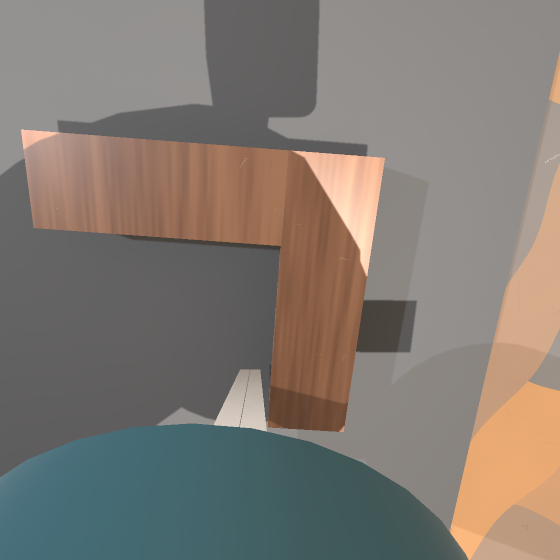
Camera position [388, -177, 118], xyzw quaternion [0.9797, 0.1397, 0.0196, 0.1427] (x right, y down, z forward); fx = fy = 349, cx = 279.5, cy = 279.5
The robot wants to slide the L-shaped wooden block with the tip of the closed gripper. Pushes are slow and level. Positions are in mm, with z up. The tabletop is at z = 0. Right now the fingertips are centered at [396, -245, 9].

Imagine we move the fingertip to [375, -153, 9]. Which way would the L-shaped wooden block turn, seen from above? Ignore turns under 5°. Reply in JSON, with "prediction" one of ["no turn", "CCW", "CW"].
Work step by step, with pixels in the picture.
The push goes from [250, 375] to [260, 76].
In the picture, it goes mostly up.
The center of mass is at [253, 251].
The push's line passes through the center of mass.
Pushing up, through the center of mass, slides it with almost no turn.
Answer: {"prediction": "no turn"}

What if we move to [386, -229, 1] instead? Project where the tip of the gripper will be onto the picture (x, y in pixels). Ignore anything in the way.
[235, 317]

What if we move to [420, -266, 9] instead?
[297, 438]
